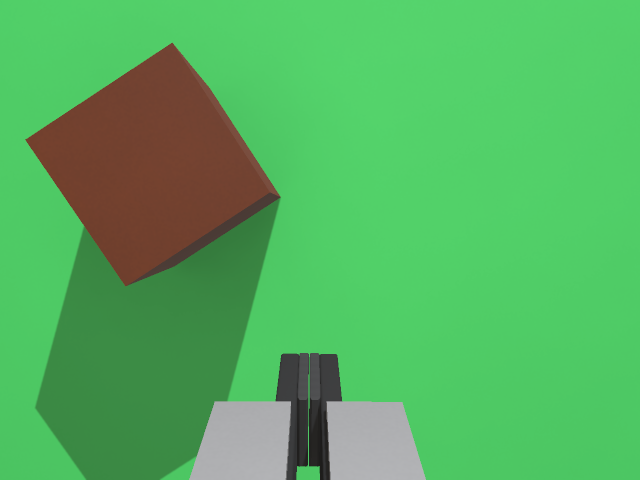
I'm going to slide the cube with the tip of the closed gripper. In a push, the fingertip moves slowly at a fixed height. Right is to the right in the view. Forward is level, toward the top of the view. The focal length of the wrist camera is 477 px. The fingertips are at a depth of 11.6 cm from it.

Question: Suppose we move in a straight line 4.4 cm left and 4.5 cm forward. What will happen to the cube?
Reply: It slides, and turns clockwise by about 40° (seen from above).

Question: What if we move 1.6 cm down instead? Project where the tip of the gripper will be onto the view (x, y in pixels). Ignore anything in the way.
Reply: (309, 362)
